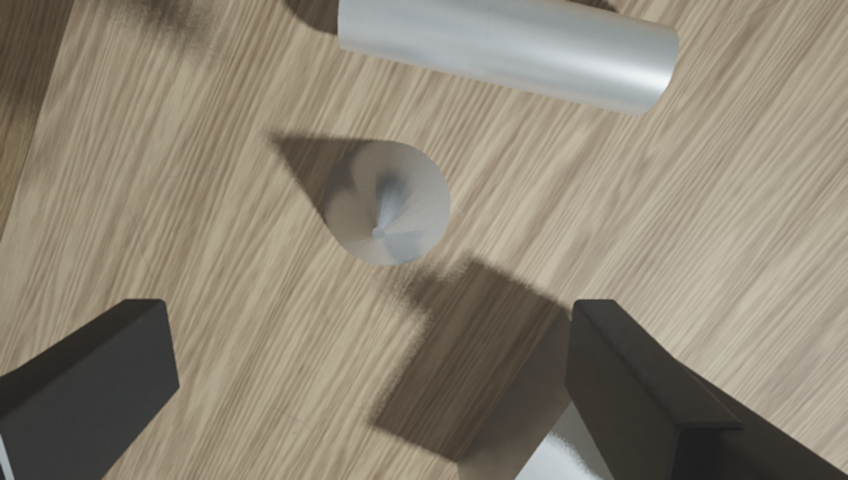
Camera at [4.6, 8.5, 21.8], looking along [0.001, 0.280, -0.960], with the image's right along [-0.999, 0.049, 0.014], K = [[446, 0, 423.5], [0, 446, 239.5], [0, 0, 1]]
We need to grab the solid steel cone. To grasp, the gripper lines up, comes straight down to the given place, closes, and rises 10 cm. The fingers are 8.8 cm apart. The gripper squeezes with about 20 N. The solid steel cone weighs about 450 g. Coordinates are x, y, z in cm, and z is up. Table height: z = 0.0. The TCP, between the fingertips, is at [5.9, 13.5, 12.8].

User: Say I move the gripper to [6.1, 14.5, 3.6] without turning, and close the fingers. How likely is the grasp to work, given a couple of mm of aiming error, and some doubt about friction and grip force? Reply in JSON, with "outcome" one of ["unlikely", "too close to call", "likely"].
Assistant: {"outcome": "unlikely"}

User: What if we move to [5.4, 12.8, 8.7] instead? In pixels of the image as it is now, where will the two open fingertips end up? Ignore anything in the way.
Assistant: [256, 256] and [540, 256]
